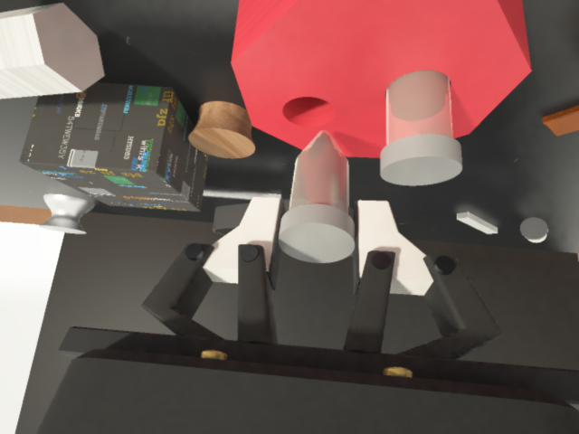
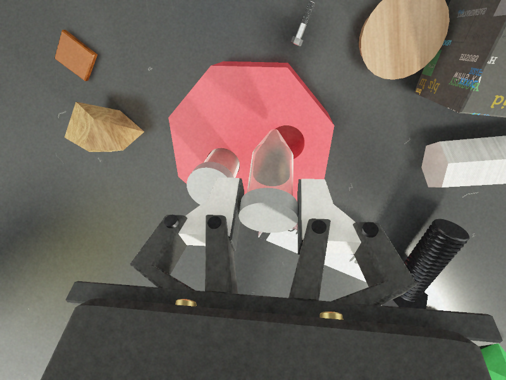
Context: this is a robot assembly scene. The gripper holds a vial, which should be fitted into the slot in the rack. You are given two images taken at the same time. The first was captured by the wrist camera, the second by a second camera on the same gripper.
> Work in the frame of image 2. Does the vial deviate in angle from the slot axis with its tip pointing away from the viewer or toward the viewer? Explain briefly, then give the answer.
If it were straight, the vial would be seen about 18° from end-on
It's seen about 40° from end-on
Its back end leans 40 - 18 = 22° away from the viewer, so its tip points toward the viewer
Answer: toward

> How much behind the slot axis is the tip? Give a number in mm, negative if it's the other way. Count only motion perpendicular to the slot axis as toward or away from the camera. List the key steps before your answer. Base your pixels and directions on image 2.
Image 2: tip at (274,132), slot at (285,143)
Image 1: tip at (324,135), slot at (308,112)
Let g be the gap along the axis, d the offset away from image 2's camera, and s the offset to the right in image 2
s ≈ -6.1 mm
In image 2 it looks -5.0 mm out along the axis: 0.35 g + 0.93 d + 0.06 s = -5.0
In image 1 it looks 7.5 mm out along the axis: 0.85 g - 0.53 d + 0.01 s = 7.5
Solving: g = 4.7 mm, d = -6.7 mm
Answer: -6.7
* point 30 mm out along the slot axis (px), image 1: (303,193)
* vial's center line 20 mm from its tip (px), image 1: (321,174)
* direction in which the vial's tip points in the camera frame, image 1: [0.10, -0.81, 0.58]
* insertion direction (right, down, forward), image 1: [0.06, -0.97, 0.24]
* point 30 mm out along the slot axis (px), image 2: (284,170)
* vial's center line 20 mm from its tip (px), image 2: (272,163)
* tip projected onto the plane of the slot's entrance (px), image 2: (274,129)
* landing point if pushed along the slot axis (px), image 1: (324,123)
